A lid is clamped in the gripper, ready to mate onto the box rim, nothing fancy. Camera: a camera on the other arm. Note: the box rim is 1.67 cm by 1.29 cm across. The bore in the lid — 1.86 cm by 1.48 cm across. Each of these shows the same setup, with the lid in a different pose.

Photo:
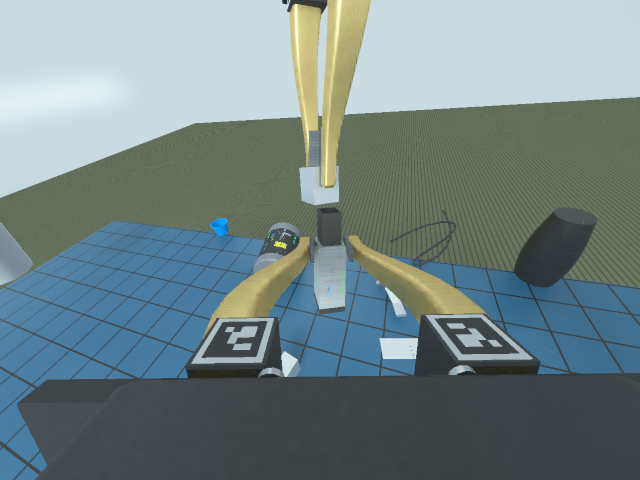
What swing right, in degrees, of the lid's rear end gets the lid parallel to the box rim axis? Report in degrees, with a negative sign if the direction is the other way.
2
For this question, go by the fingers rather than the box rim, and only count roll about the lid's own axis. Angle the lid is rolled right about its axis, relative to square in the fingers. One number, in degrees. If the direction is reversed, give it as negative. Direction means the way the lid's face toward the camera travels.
9
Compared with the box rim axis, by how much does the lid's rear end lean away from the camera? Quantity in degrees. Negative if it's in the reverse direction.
1

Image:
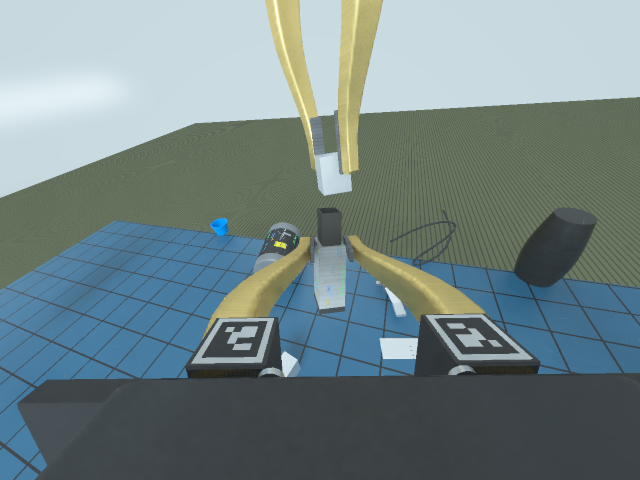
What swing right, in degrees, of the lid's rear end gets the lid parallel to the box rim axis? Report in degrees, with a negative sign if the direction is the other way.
6
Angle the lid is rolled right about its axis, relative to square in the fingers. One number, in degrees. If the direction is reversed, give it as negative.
-21
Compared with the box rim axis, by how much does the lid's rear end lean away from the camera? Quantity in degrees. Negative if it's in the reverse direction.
-4

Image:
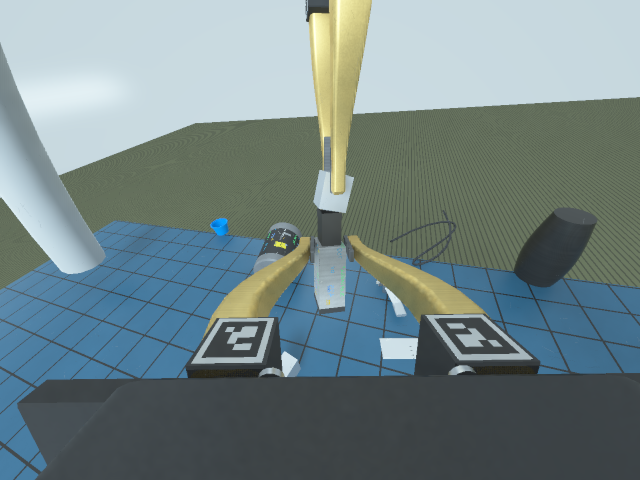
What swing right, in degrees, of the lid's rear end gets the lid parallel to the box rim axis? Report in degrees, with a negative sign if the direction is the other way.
-12
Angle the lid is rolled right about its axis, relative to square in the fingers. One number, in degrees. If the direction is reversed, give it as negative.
3
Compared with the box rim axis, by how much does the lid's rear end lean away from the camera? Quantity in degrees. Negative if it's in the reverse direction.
3

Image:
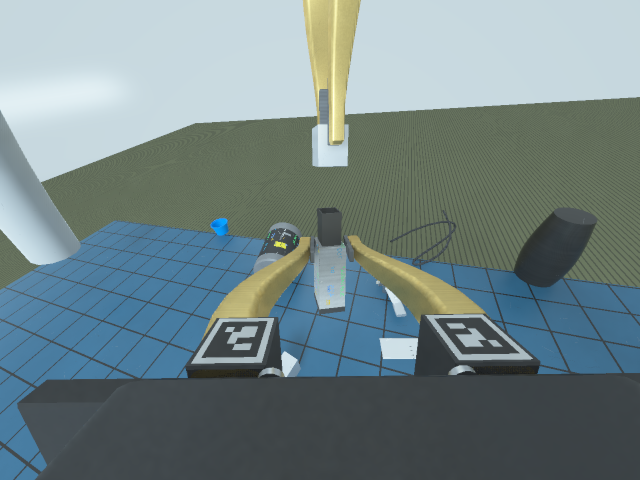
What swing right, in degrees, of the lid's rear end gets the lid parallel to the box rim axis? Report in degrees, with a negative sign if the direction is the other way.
0
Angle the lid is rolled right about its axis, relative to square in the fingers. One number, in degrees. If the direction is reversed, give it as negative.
0
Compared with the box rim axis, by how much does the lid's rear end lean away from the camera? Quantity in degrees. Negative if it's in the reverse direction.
0

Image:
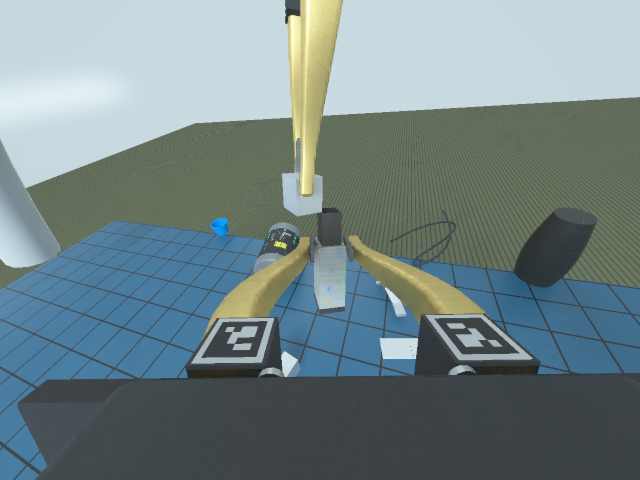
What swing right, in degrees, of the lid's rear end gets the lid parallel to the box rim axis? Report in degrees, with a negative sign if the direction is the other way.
-1
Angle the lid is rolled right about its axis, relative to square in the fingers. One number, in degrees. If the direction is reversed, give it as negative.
20
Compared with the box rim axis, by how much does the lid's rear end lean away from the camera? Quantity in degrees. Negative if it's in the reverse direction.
-5

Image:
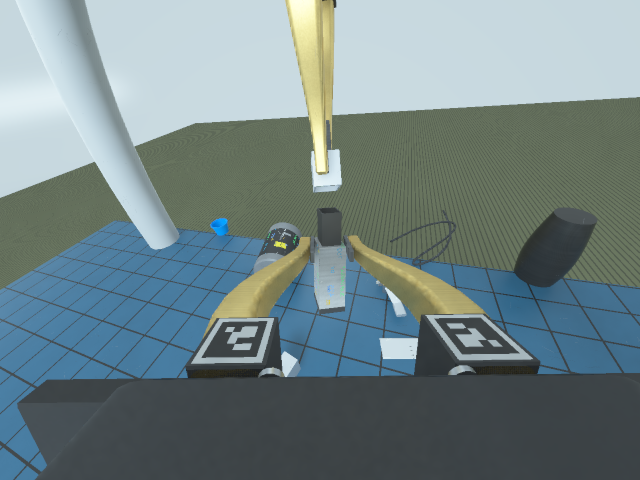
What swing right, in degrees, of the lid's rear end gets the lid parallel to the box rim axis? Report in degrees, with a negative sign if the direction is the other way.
4
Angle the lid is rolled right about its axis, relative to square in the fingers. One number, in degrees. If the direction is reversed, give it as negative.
13
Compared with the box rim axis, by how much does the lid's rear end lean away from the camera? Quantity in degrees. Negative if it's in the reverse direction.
18

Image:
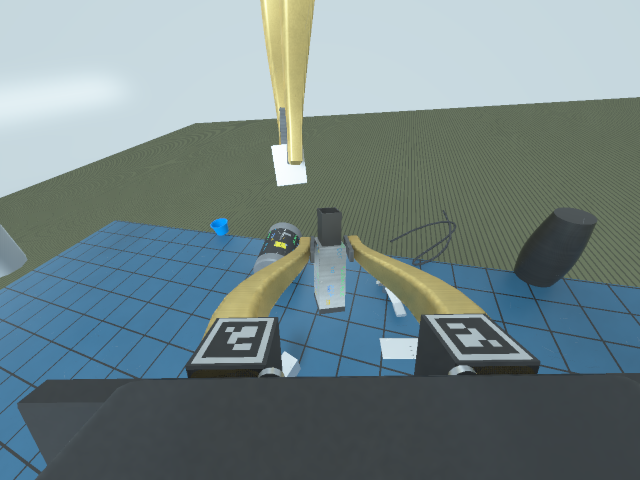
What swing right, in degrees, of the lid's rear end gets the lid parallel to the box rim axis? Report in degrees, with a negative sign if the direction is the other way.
5
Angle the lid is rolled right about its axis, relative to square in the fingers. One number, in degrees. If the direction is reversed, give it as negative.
-10
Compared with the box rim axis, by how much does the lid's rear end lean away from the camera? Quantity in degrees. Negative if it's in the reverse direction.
1

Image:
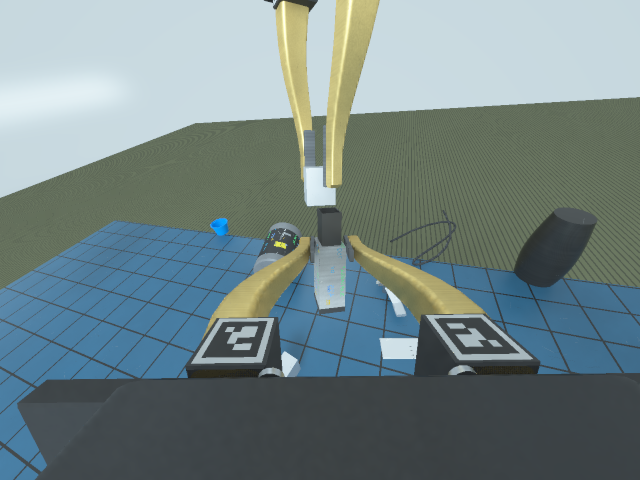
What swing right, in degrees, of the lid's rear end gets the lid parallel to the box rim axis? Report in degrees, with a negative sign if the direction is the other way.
0
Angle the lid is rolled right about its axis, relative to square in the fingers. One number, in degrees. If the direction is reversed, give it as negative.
-18
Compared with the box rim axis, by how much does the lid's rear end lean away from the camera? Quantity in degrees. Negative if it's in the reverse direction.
0
